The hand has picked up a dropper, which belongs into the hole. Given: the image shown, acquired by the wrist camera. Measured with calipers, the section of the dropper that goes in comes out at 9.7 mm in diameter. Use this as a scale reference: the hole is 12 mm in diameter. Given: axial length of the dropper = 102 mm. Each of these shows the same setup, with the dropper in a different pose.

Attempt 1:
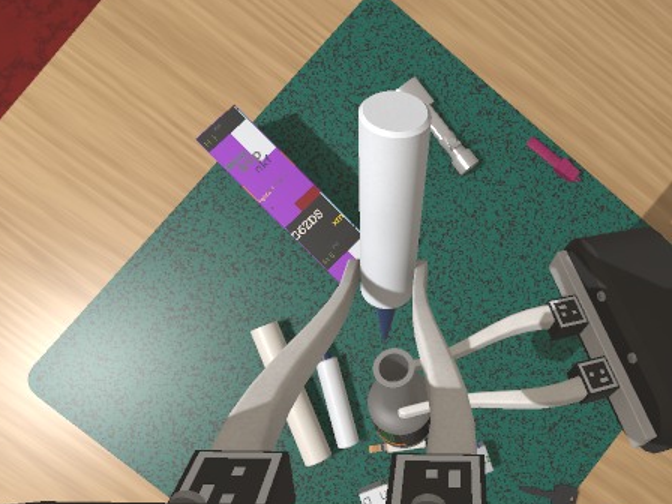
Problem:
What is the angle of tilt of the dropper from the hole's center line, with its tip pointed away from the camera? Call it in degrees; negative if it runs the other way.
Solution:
-7
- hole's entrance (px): (393, 367)

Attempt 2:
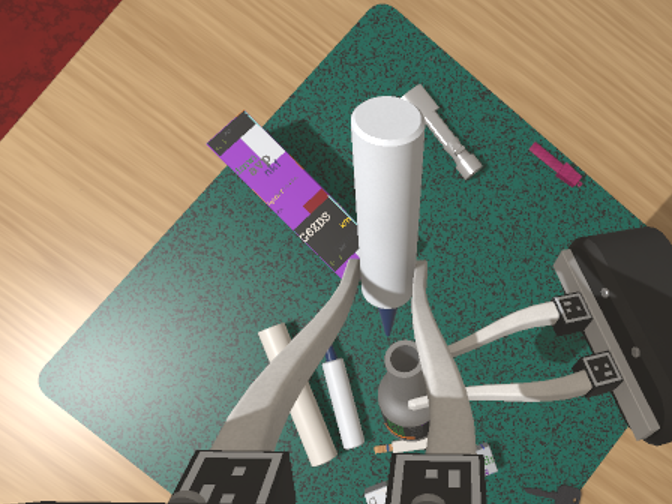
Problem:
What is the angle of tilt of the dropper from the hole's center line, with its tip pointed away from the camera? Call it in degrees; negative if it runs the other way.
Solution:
-4
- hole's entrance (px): (404, 358)

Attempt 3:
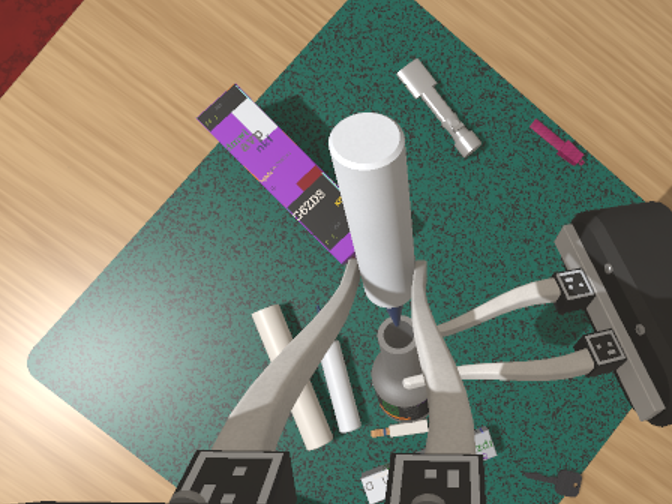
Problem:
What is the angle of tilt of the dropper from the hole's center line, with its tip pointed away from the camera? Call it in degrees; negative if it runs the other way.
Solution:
0
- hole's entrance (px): (398, 334)

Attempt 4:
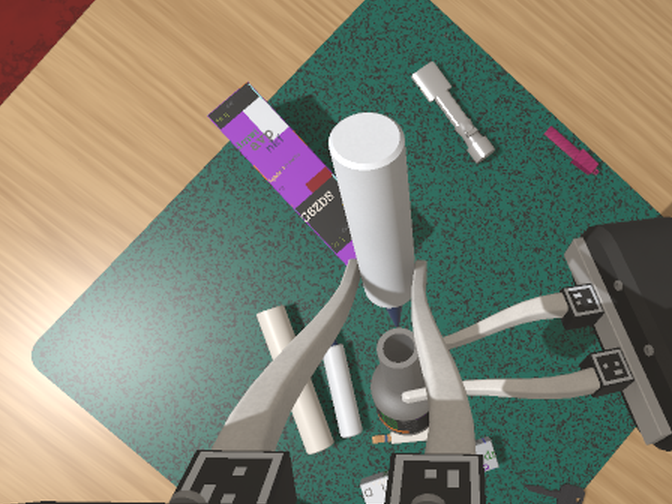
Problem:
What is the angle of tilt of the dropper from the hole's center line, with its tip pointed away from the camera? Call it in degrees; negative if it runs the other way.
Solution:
0
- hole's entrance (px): (398, 347)

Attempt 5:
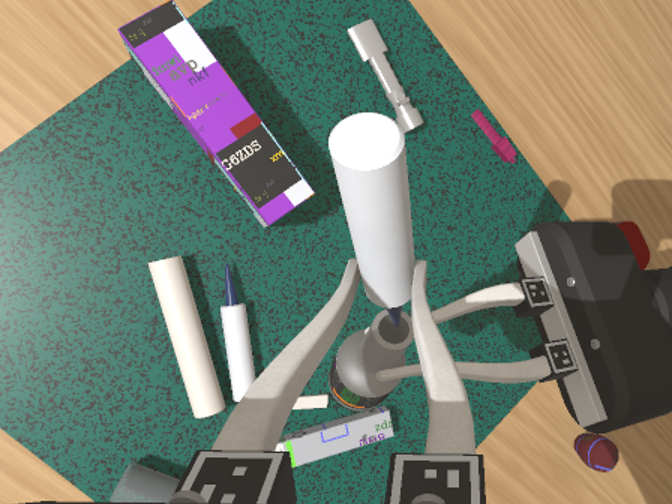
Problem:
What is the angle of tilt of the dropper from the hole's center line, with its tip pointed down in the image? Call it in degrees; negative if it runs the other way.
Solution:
3
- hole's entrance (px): (393, 328)

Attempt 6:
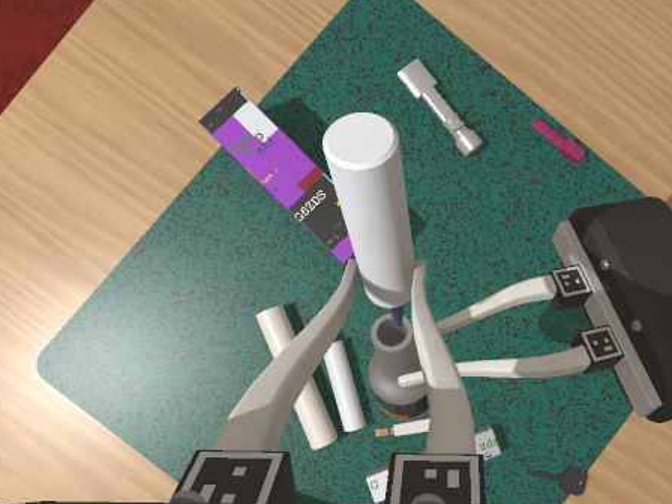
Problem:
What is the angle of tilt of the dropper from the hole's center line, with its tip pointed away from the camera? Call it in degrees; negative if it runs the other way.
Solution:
0
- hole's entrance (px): (391, 332)

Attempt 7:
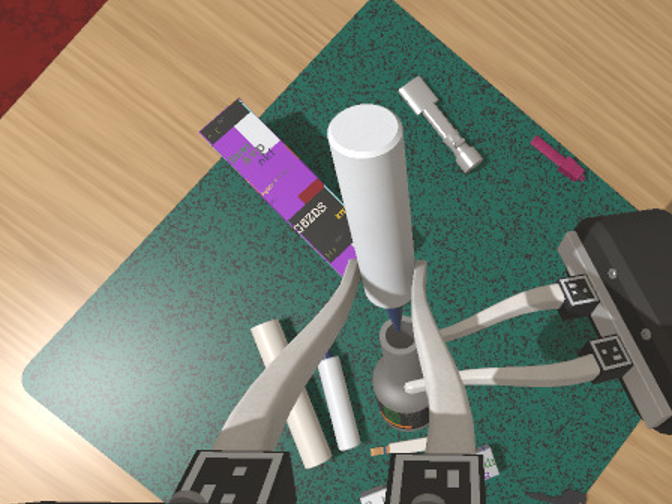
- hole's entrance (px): (401, 334)

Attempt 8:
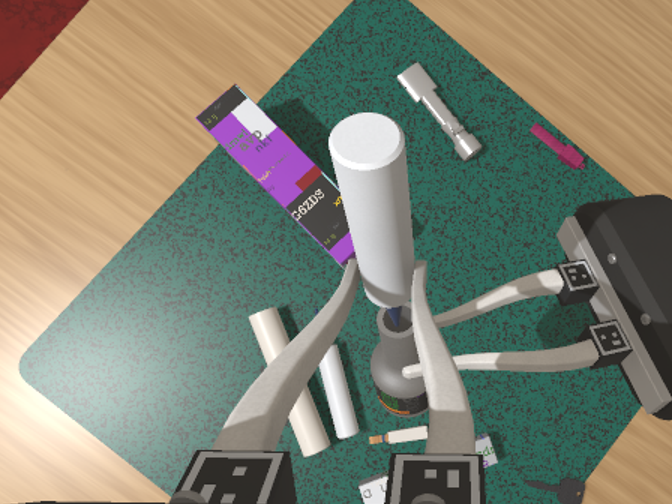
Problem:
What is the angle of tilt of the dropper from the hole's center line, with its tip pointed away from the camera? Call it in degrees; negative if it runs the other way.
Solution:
2
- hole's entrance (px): (398, 318)
